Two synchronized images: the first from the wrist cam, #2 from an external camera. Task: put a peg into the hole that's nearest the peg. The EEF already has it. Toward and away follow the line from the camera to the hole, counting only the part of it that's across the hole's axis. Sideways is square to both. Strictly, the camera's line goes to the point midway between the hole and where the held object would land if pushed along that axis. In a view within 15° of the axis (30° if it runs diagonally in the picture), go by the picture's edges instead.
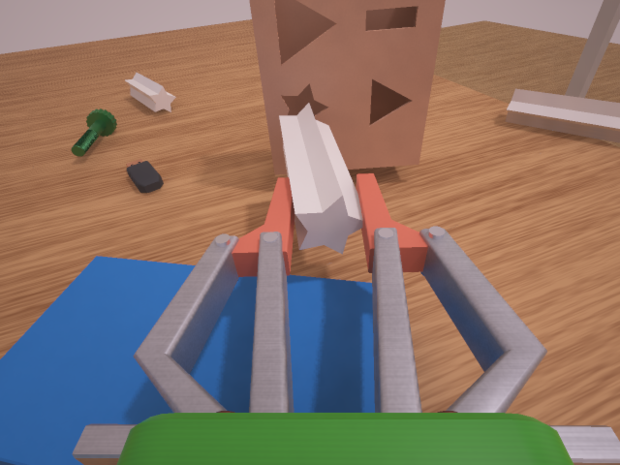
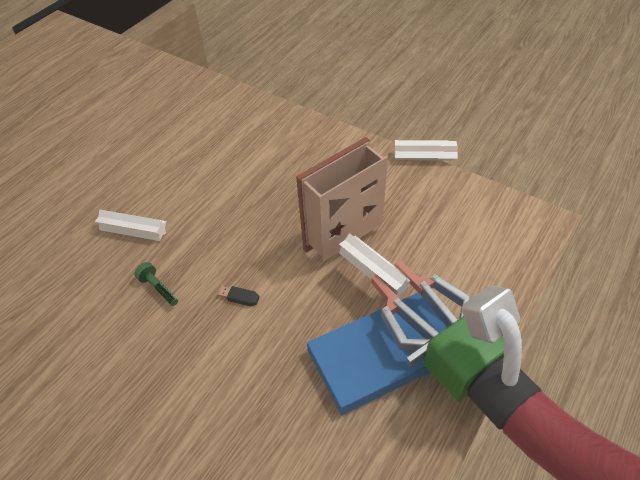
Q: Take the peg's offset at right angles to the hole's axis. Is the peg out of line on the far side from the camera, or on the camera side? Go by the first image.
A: On the far side from the camera, 3.9 mm.
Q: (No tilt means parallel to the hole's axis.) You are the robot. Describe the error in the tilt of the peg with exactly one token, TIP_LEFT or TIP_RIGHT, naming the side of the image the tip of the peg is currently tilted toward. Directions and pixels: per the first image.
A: TIP_LEFT
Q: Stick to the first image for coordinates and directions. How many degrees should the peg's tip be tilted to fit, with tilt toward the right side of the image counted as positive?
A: 6°
